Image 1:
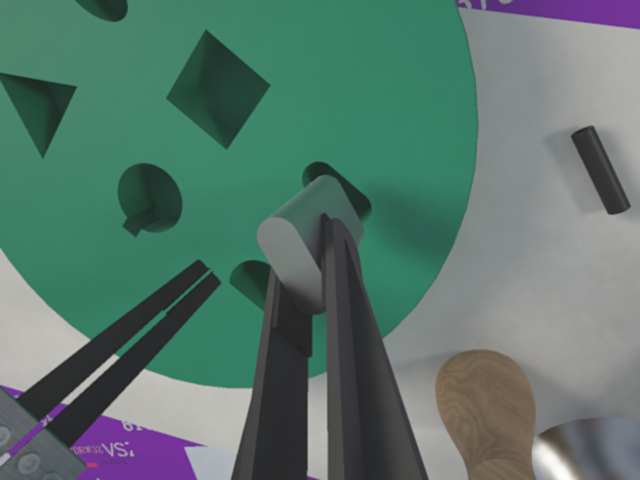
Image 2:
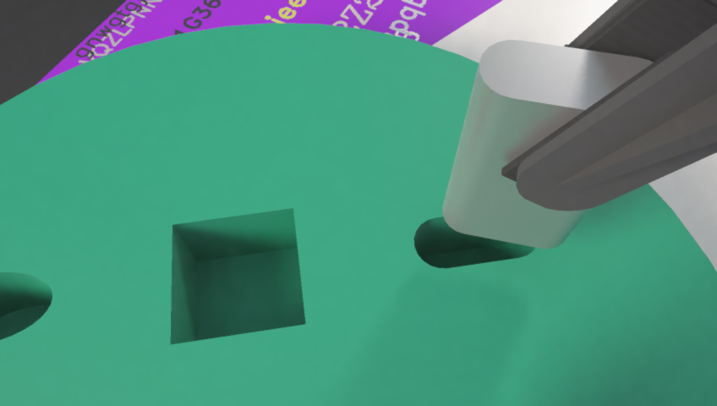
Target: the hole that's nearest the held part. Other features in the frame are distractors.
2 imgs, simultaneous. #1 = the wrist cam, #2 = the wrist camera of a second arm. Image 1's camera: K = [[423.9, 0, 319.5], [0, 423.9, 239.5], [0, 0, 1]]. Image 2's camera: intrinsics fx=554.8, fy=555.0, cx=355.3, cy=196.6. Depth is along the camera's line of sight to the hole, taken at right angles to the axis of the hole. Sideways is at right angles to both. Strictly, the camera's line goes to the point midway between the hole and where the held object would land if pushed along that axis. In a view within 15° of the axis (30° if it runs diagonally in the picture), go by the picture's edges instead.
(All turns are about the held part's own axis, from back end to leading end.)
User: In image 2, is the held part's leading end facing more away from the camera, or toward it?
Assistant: away
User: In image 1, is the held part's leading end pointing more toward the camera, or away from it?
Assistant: away
